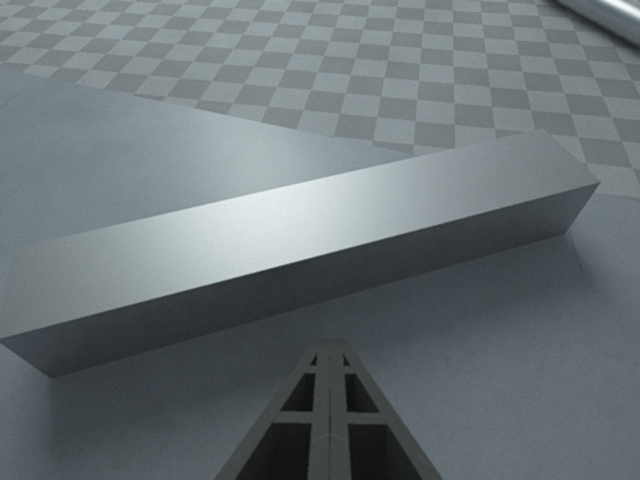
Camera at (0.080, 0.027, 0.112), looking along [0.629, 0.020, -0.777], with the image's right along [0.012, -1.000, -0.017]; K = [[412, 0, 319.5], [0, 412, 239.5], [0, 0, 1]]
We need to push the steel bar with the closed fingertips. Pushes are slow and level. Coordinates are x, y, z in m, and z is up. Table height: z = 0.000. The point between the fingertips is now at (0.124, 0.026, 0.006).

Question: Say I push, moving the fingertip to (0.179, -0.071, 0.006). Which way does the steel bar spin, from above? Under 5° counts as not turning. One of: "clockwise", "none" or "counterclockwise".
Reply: none

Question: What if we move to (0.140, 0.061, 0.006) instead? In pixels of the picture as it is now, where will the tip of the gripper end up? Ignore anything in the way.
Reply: (209, 307)

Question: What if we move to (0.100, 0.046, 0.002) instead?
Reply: (249, 464)
